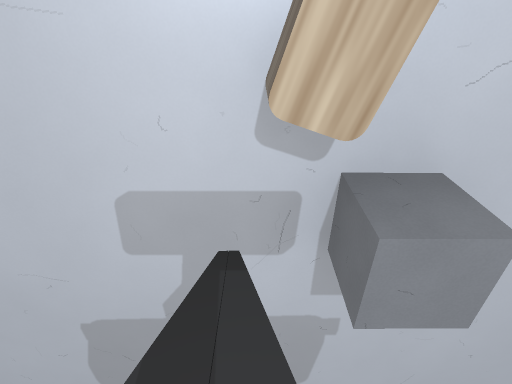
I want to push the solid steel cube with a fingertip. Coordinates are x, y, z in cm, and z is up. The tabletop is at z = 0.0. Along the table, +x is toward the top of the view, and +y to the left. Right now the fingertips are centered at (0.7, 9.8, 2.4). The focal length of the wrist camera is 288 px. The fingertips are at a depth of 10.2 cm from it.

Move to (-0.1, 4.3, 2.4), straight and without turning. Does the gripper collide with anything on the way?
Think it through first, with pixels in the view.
Path of the gripper's tip: (230, 265) to (380, 279)
Height above the table: 2.4 cm to 2.4 cm
After 3.4 cm, a finger hits the solid steel cube at (353, 328).
Answer: Yes

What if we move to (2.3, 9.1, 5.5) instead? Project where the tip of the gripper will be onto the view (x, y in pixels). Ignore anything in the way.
(248, 312)

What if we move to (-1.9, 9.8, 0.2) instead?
(236, 271)

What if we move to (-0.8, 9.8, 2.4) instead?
(232, 294)

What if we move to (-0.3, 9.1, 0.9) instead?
(252, 256)
